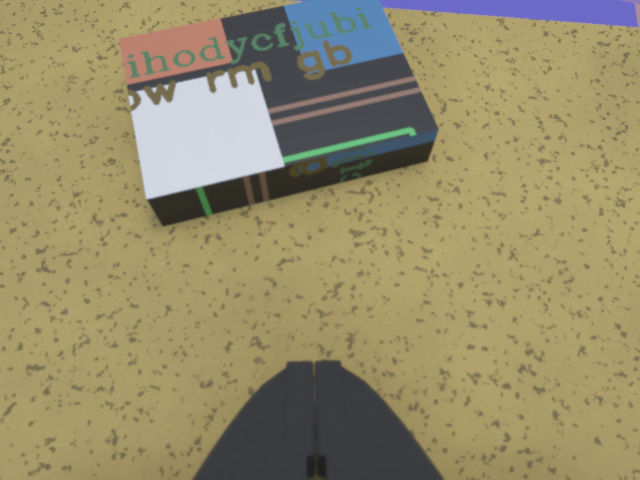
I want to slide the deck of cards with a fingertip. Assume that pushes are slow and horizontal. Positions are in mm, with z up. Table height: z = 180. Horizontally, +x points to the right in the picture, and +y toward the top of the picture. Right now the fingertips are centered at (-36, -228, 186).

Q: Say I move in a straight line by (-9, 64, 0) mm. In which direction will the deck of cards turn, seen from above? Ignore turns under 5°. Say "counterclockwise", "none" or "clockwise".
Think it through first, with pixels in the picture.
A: The push goes from (314, 371) to (284, 149).
In the picture, it goes mostly up.
The center of mass is at (273, 100). Projected to the push's height, it's at (274, 104).
The push's line passes through the center of mass.
Pushing up, through the center of mass, slides it with almost no turn.
Answer: none

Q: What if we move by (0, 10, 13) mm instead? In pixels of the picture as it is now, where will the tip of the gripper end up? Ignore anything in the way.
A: (313, 316)
